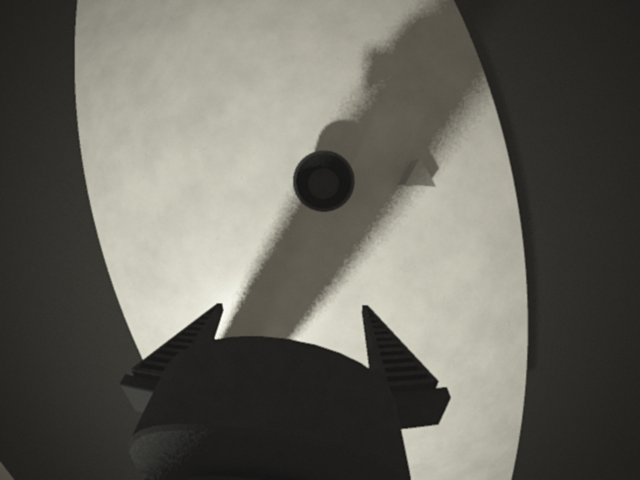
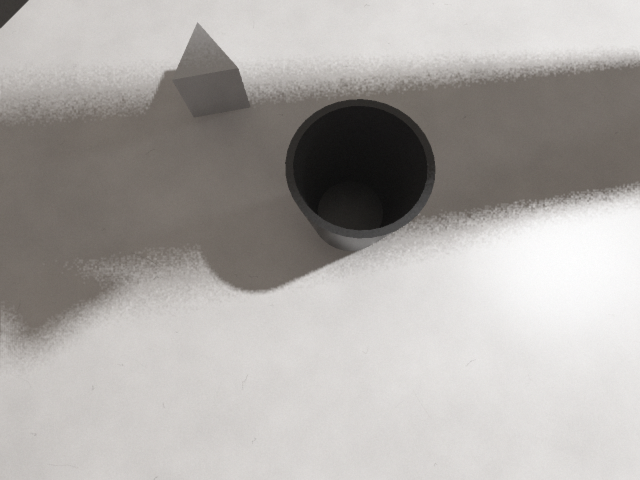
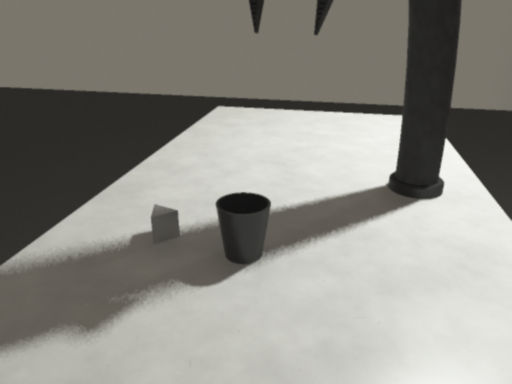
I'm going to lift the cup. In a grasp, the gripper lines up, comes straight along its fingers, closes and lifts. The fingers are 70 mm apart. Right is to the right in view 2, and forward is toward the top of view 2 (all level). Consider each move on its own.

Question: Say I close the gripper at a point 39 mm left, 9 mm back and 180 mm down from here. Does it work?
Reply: No.

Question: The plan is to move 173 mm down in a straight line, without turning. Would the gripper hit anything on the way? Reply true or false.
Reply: false
